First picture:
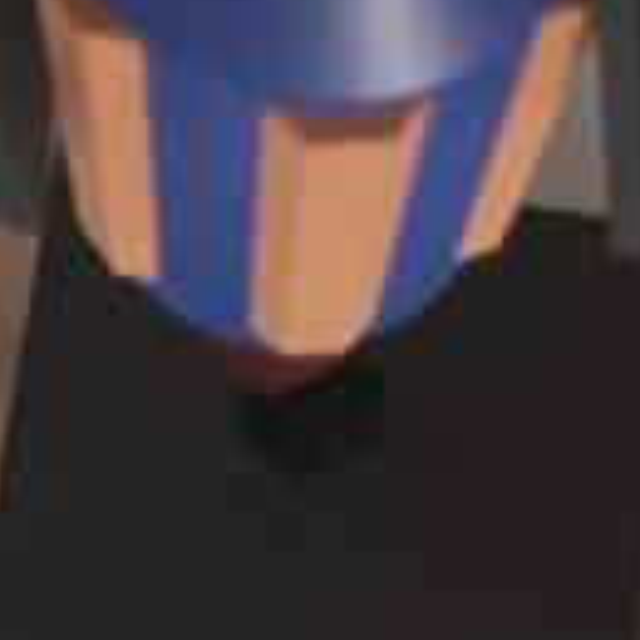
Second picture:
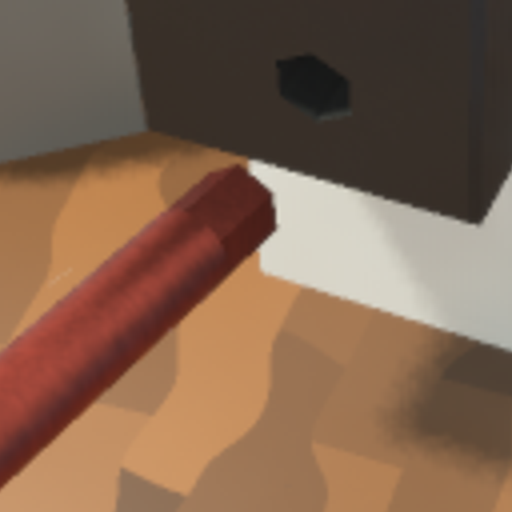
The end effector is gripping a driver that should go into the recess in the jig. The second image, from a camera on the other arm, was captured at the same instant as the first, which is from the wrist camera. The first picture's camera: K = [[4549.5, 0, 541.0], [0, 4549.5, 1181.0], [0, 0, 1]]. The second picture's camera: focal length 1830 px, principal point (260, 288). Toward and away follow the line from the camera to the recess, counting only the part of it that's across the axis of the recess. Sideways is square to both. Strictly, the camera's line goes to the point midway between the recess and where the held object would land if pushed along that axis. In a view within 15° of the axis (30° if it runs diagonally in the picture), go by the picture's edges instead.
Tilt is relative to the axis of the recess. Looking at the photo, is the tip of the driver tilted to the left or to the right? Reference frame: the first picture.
To the left.
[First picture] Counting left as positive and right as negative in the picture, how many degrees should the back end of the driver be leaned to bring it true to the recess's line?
3.4°
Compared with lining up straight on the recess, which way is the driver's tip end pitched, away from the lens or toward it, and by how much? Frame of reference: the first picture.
Away from the lens, 10.8°
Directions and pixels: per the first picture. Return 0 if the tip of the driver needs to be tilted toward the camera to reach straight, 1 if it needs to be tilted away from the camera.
0
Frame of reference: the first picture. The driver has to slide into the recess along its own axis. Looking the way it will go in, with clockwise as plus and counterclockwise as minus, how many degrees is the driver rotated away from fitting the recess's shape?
-6.6°
